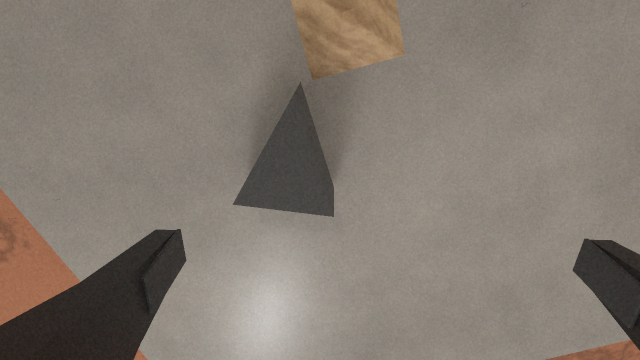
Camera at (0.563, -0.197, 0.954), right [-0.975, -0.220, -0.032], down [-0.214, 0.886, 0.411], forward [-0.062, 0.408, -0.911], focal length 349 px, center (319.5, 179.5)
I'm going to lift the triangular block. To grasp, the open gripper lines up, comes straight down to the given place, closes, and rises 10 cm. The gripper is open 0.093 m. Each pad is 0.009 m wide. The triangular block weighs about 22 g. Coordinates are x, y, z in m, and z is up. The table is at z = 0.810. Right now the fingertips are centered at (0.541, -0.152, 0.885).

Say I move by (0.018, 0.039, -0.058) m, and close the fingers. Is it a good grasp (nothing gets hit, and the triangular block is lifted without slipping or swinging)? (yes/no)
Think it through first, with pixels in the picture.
Open fingertips: (190, 231) and (404, 236)
Their height above the table: 0.017 m
Way in: clear.
Between the pads: nothing. They close 0.011 m to the side of it.
Answer: no

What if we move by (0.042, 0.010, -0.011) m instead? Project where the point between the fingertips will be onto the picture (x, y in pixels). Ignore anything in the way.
(211, 223)

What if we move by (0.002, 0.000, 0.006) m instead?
(374, 264)
